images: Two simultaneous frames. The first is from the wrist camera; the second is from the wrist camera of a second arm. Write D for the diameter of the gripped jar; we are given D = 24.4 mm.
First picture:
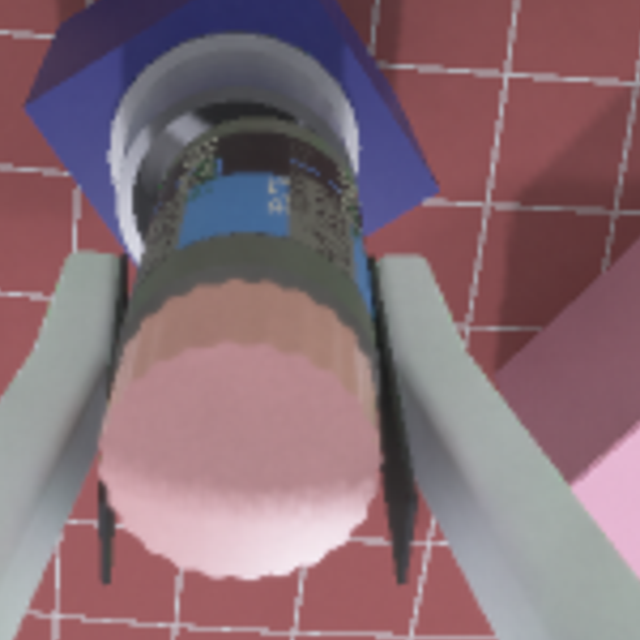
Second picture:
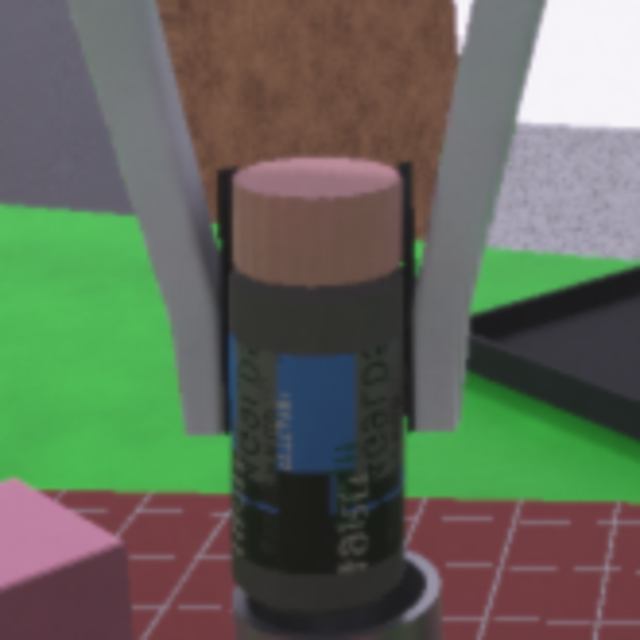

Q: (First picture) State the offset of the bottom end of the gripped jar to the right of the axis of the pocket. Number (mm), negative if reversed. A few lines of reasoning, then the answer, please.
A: Leading end at [259, 208], pocket at [237, 202]
Gap along the axis ≈ 0.8 mm
Pushed straight in, it lands at [258, 206]
Its miss has a component of 20.8 px to the right
Scale that way ≈ 8.26 px/mm
Offset = 20.8 / 8.26 = 2.5 mm
Answer: 2.5
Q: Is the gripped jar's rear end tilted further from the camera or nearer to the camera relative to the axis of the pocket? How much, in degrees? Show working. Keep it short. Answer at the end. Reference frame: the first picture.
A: Leading end at [259, 208]
50 mm back along its center line: [243, 414]
If it were straight, that would be at [280, 416]
The difference has a component of 4.0 px nearer to the camera
At about 9.83 px/mm, that's 4.0 / 9.83 = 0.4 mm
Its rear end leans asin(0.4 / 50) = 0° that way
Answer: 0°
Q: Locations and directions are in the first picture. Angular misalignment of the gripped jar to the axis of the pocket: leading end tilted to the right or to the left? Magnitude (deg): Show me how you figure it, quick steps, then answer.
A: Leading end at [259, 208]
50 mm back along its center line: [243, 414]
If it were straight, that would be at [280, 416]
The difference has a component of 37.0 px to the left
At about 11.49 px/mm, that's 37.0 / 11.49 = 3.2 mm
Its rear end leans asin(3.2 / 50) = 4° that way, so its leading end points to the right
Answer: right, 4°
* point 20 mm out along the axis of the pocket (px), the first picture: [241, 269]
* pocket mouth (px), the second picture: [336, 588]
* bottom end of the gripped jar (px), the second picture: [318, 581]
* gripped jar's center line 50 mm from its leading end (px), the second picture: [317, 238]
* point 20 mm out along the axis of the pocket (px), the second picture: [326, 452]
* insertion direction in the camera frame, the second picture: [0.06, 0.99, 0.09]
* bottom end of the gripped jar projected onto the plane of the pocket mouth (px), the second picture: [318, 587]
